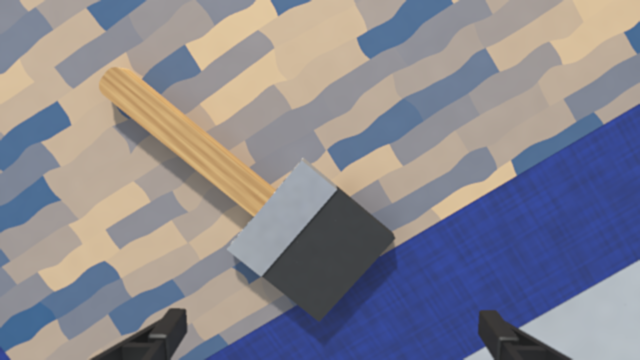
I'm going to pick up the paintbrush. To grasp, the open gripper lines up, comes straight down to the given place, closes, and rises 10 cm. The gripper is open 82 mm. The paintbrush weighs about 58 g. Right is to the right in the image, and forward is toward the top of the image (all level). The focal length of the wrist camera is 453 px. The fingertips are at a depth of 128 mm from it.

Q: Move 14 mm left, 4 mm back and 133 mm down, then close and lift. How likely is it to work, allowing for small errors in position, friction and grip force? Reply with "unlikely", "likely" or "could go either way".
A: could go either way

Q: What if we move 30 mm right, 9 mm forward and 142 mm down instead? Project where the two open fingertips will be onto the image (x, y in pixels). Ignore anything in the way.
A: [312, 190] and [453, 190]

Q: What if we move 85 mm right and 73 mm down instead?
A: [431, 242] and [621, 243]
